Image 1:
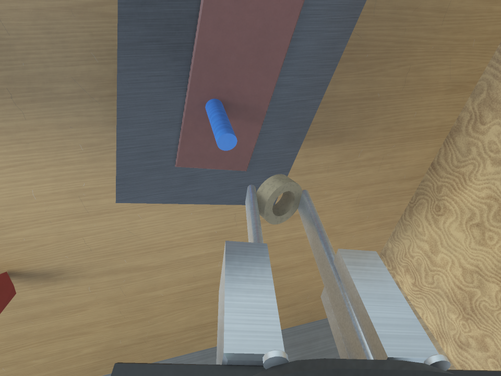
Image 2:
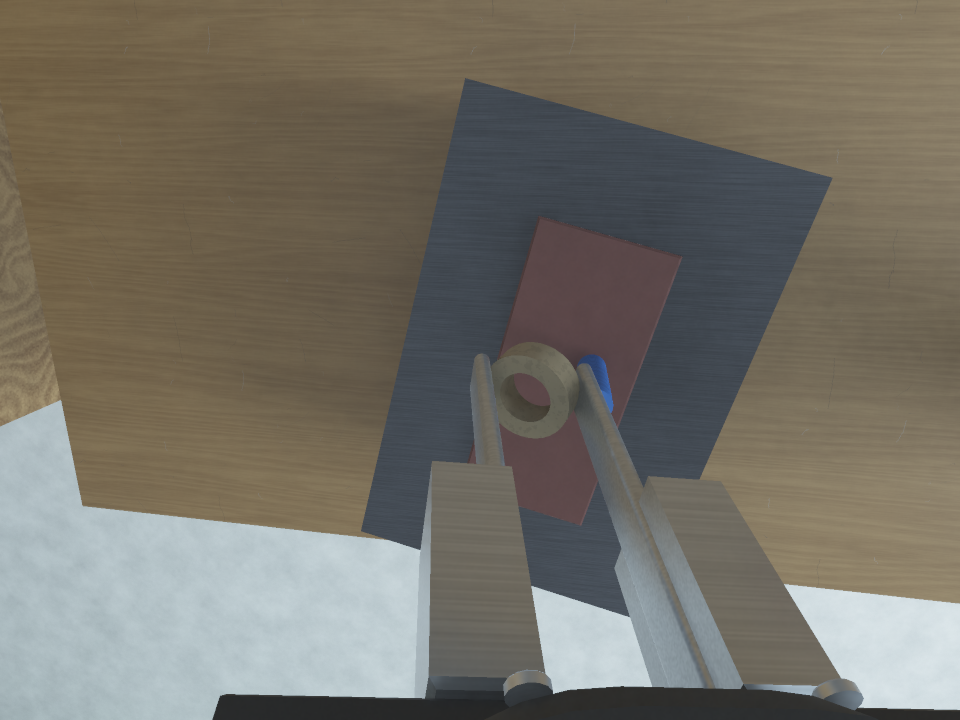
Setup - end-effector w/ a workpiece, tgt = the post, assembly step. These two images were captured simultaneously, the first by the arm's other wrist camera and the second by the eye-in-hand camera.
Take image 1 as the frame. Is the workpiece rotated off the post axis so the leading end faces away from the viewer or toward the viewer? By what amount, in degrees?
2° away

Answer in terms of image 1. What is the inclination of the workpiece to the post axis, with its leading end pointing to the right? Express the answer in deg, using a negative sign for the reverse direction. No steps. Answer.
-21

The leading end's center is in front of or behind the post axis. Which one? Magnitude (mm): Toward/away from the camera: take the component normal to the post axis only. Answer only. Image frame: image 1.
21 mm behind

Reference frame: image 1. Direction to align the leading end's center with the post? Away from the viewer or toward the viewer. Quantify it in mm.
21 mm toward
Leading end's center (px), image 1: (272, 195)
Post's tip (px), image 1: (227, 142)
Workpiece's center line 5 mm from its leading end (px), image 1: (278, 199)
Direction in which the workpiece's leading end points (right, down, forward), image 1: [-0.56, -0.46, 0.69]
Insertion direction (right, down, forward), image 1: [-0.26, -0.66, 0.70]
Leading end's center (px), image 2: (537, 382)
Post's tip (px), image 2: (595, 405)
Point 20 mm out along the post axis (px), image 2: (599, 431)
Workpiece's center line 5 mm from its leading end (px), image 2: (530, 391)
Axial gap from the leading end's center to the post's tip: 27 mm
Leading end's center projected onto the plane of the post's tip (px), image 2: (542, 353)
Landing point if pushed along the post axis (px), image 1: (257, 162)
